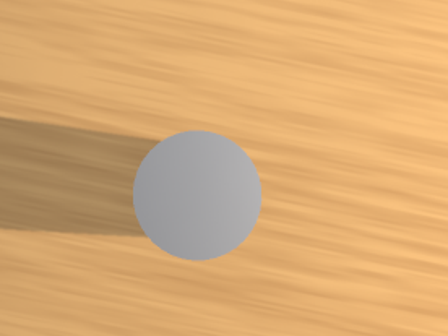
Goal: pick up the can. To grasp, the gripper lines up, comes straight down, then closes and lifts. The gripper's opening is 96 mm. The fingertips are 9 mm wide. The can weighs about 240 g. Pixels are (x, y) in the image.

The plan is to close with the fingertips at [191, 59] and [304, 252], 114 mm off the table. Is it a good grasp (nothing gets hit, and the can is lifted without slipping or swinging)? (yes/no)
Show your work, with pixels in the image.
Way in: clear.
The fingers overlap it by 20 mm from their tips.
They only catch its edge, so the first finger pushes it aside.
Answer: no
